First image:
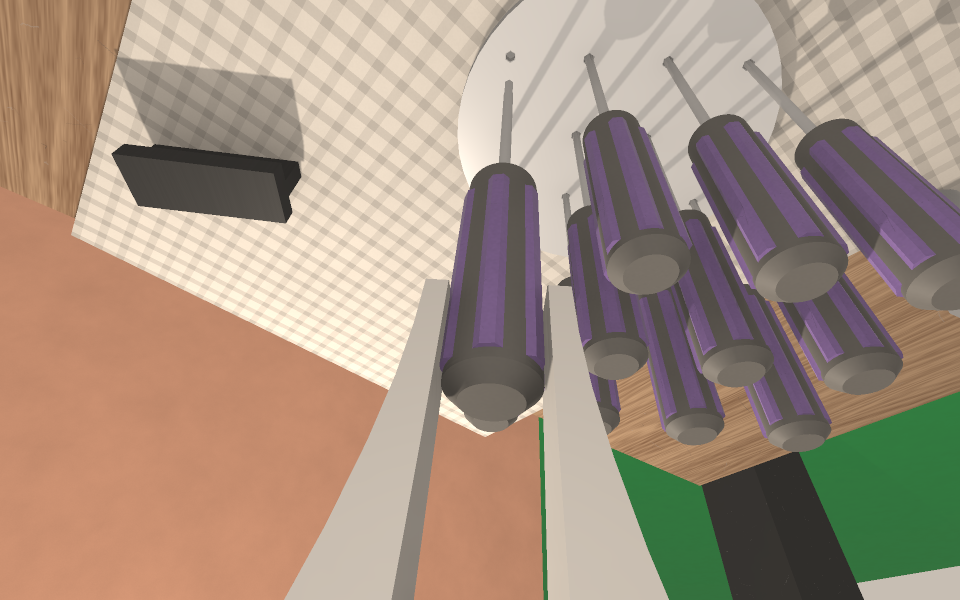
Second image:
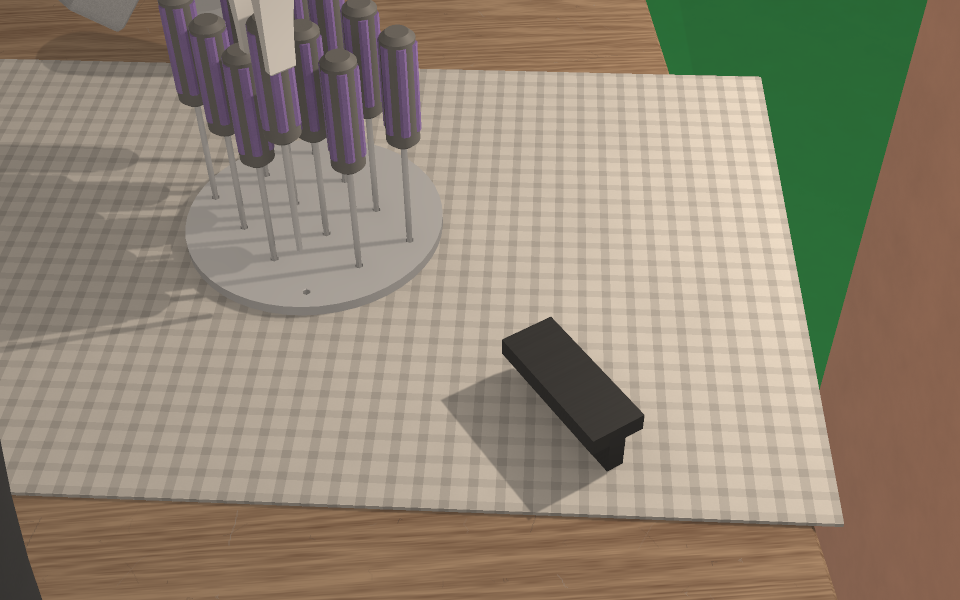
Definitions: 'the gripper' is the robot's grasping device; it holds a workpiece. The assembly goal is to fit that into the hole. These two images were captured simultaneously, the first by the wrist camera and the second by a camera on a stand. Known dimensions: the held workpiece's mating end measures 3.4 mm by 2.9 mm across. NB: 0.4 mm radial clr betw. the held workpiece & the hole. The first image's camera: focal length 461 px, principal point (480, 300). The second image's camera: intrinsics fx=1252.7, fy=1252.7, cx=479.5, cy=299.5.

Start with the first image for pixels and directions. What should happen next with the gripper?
It's lined up and straight, so push it straight in.

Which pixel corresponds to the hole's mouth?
(510, 56)

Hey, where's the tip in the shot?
(509, 83)

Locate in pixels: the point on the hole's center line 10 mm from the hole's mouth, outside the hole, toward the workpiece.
(510, 65)

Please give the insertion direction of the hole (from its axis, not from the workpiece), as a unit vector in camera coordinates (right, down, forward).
[0.07, -0.71, 0.70]

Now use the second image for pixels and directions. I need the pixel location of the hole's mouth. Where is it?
(306, 291)

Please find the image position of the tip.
(299, 249)

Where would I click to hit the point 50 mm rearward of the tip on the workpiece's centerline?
(288, 173)

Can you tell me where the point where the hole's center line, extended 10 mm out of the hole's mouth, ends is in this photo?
(304, 278)

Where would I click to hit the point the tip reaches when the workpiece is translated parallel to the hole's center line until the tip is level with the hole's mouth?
(306, 291)

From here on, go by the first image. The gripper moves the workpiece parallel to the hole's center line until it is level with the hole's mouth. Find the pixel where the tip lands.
(510, 56)
